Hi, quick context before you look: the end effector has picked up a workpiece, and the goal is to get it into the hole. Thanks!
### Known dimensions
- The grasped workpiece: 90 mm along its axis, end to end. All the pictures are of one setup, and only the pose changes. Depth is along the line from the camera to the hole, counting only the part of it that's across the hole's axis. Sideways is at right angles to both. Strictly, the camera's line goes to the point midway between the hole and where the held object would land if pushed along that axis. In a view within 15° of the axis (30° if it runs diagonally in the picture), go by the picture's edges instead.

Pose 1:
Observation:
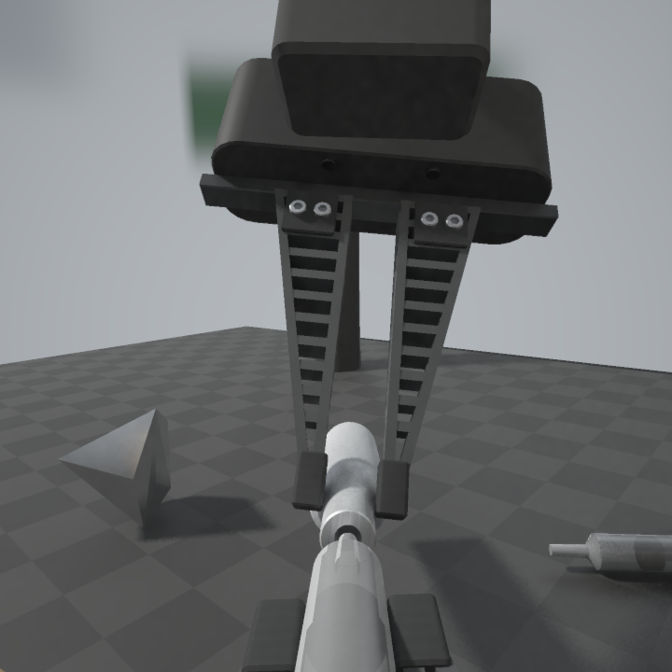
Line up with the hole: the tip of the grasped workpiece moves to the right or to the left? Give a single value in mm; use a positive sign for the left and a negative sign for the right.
0
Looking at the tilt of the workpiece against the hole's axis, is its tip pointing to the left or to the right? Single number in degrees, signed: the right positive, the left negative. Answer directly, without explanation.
0
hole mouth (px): (347, 538)

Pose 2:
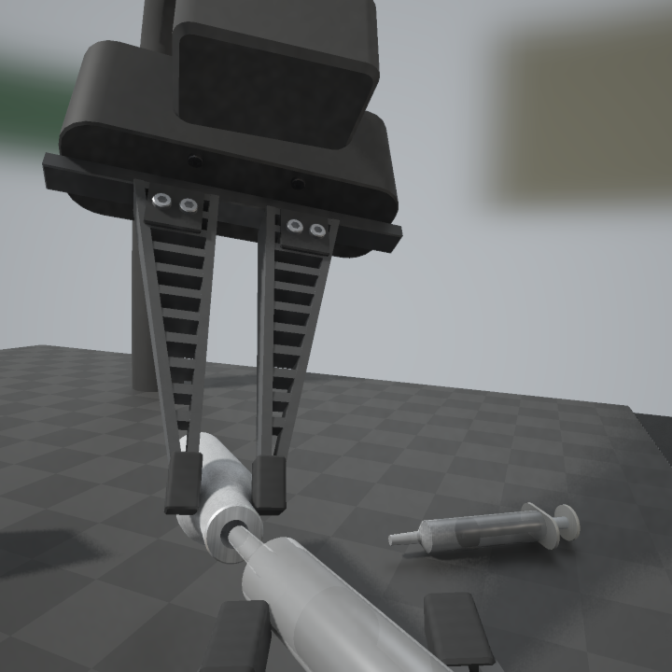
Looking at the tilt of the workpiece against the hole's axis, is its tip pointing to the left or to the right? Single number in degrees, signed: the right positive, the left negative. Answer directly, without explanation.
-10
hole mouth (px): (234, 534)

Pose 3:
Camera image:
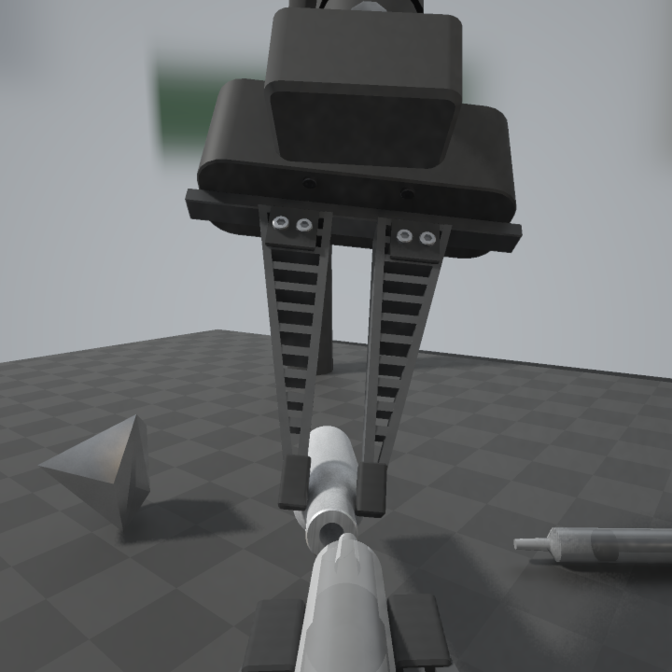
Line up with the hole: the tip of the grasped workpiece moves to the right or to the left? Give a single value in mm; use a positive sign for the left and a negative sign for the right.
4
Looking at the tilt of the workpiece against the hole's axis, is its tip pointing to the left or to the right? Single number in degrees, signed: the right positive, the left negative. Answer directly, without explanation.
3
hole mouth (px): (331, 535)

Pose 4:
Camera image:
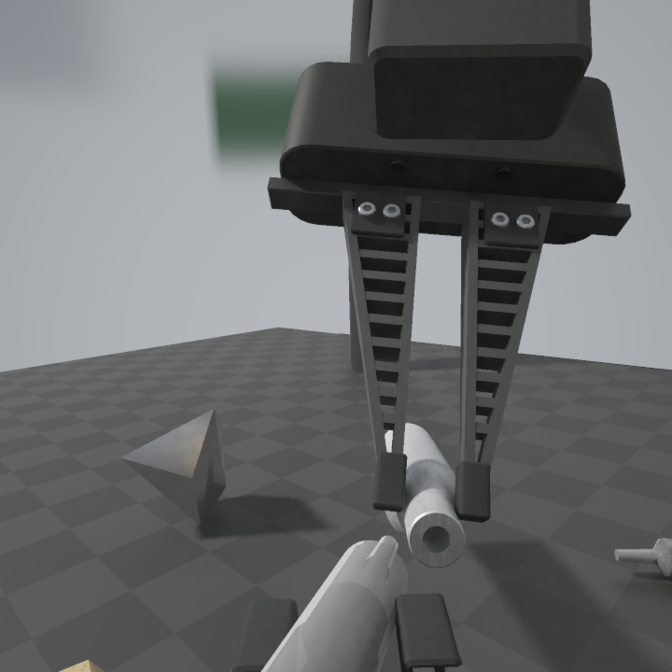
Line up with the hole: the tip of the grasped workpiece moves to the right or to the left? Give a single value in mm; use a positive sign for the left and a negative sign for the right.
-11
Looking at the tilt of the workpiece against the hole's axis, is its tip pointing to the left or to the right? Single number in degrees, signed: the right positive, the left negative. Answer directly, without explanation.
11
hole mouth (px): (436, 539)

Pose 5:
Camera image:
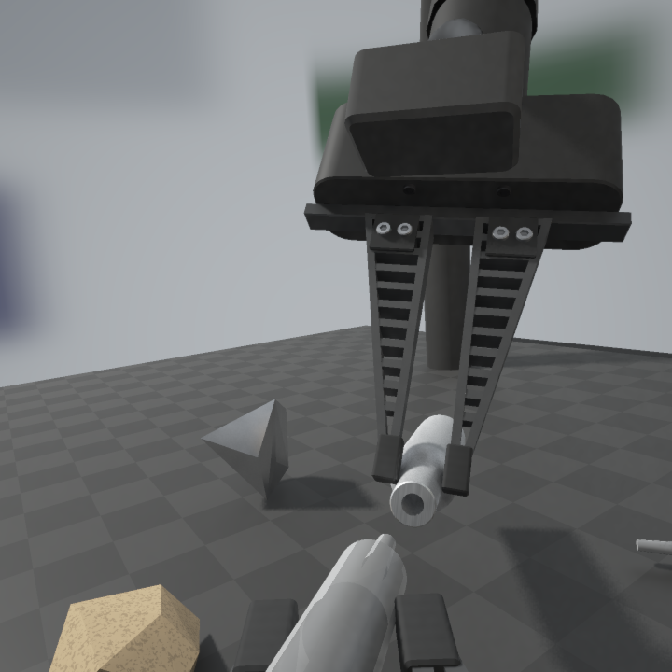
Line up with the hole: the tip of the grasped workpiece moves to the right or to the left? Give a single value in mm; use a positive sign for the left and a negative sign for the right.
-2
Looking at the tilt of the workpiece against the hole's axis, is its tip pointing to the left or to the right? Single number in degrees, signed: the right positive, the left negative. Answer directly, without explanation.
0
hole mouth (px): (412, 504)

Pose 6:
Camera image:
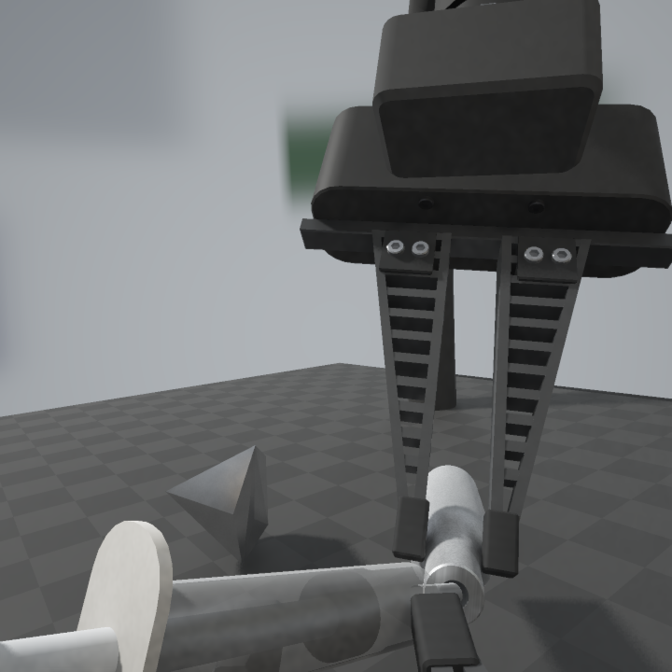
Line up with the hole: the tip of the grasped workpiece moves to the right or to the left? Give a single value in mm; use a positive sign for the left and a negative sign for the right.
0
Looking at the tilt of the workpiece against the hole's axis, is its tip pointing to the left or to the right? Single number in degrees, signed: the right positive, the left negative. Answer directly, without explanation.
29
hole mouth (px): (453, 595)

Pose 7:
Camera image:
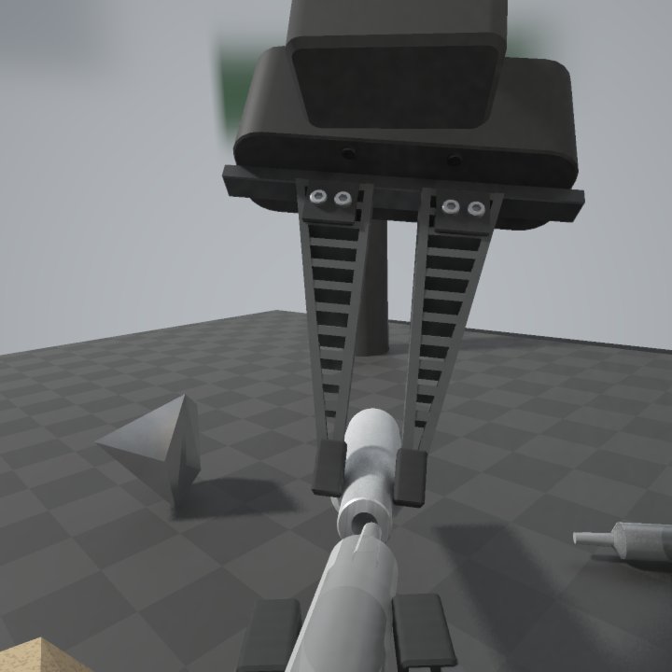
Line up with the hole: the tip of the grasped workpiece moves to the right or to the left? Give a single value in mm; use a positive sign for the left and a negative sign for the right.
2
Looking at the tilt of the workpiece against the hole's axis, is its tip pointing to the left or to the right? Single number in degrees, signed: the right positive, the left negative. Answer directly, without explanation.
5
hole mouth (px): (364, 525)

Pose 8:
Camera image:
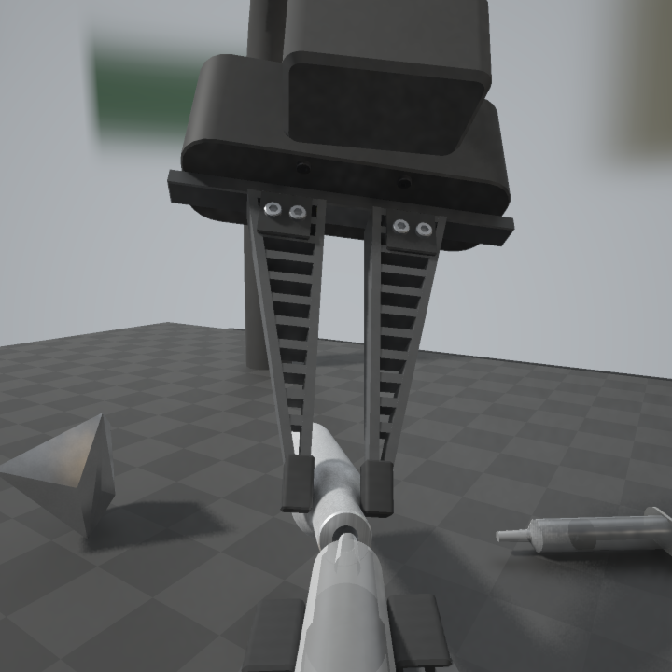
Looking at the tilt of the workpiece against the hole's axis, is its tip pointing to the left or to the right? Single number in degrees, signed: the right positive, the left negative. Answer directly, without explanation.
8
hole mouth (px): (345, 539)
